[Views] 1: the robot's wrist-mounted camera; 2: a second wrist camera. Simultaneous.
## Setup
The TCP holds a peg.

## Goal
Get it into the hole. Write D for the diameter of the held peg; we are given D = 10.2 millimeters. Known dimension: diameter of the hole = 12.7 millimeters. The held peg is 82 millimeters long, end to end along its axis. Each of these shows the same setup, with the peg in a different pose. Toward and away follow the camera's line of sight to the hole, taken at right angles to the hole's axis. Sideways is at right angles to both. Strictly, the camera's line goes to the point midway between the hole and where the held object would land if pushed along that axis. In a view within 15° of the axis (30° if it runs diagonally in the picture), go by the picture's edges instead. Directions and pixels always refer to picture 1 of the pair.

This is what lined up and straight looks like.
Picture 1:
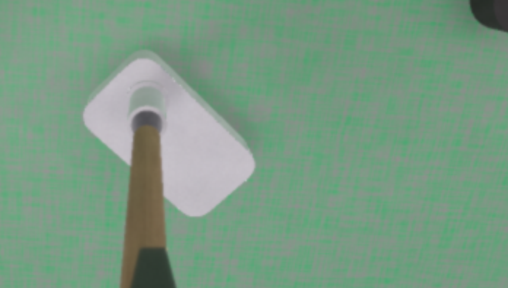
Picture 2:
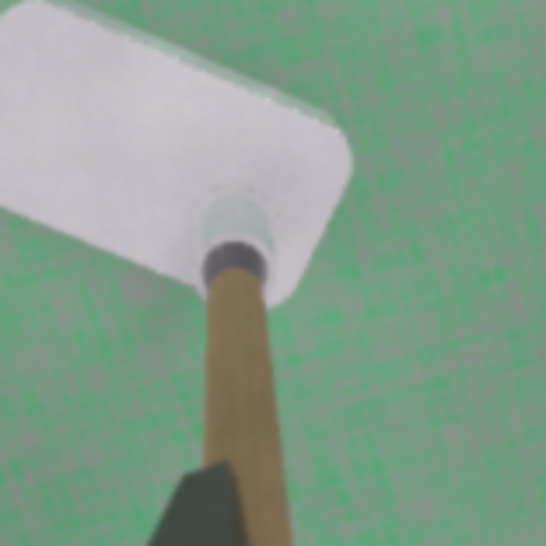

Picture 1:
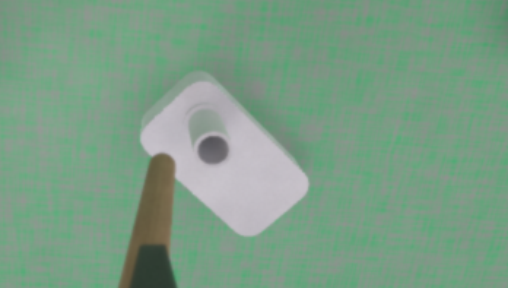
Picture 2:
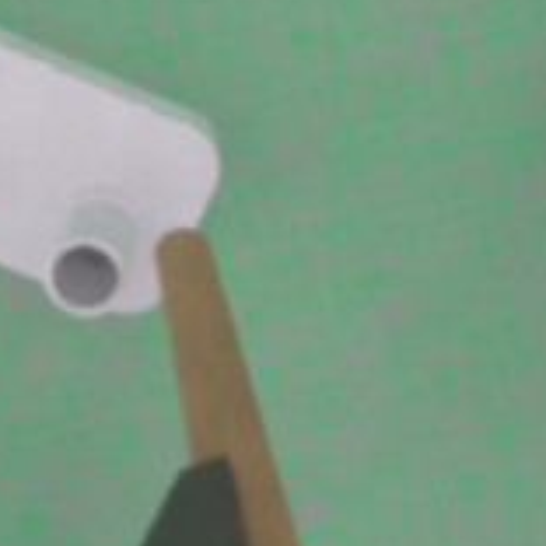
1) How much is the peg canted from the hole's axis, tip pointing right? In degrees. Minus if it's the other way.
3
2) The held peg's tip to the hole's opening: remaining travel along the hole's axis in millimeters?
10 mm

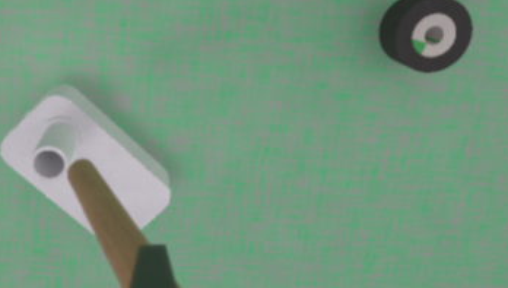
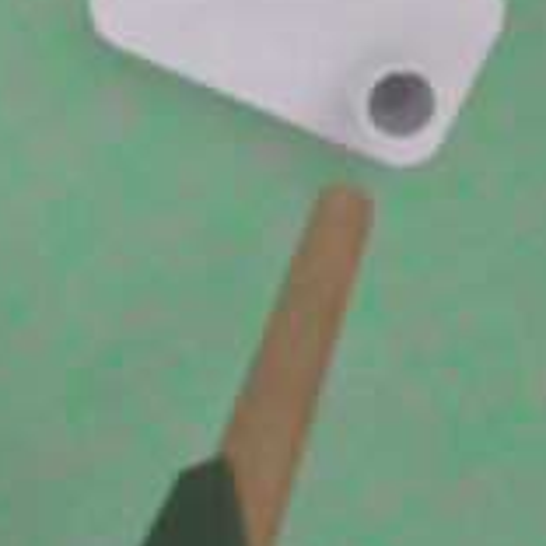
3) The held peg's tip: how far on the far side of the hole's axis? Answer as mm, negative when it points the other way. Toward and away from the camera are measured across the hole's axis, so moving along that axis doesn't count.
-14
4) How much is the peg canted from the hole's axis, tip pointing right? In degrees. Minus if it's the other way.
-17
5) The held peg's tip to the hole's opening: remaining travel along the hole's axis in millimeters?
20 mm

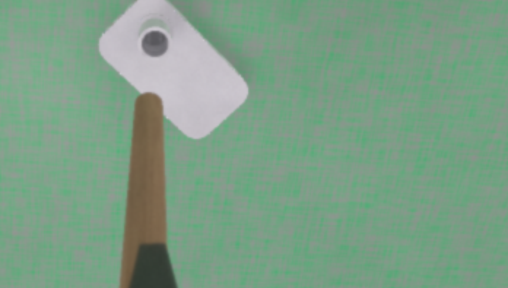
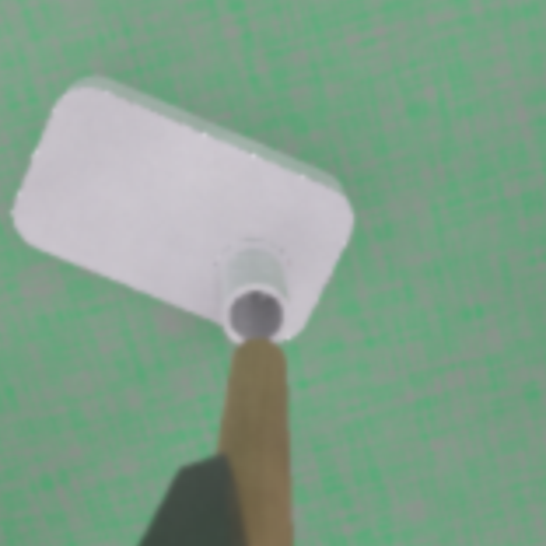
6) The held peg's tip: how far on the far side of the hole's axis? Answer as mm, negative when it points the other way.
11
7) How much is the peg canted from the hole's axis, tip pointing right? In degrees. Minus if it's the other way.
1
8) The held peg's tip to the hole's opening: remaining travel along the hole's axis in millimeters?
47 mm

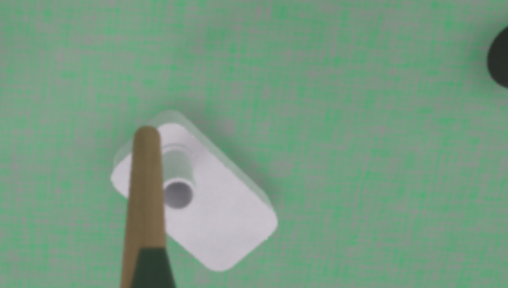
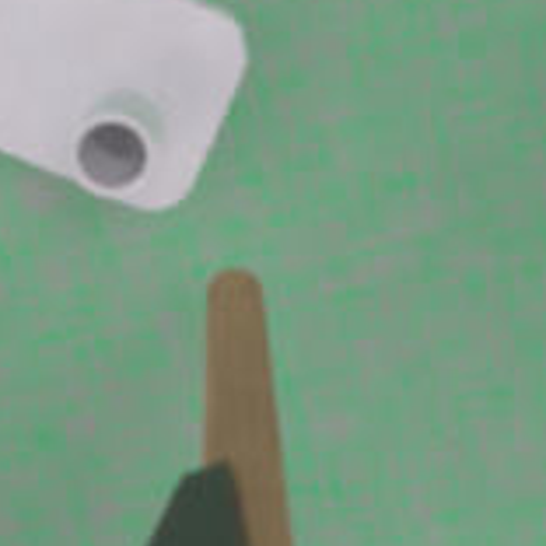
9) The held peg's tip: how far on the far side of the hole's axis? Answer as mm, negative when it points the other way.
-31
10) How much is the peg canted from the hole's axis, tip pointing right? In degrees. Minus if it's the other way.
0
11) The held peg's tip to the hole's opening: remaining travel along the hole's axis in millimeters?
9 mm
